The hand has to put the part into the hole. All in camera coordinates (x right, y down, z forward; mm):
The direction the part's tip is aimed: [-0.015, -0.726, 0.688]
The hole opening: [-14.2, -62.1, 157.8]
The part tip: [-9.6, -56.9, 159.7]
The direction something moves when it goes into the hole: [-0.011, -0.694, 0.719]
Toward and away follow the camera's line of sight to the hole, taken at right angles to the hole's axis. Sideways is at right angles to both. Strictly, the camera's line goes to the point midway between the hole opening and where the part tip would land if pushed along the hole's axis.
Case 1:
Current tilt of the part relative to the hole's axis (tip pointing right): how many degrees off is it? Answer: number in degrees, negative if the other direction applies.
-1
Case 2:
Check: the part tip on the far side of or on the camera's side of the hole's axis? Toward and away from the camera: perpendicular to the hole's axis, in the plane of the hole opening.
far side
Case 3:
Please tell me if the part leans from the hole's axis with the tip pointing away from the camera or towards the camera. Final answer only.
towards
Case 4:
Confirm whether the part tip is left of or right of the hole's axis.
right
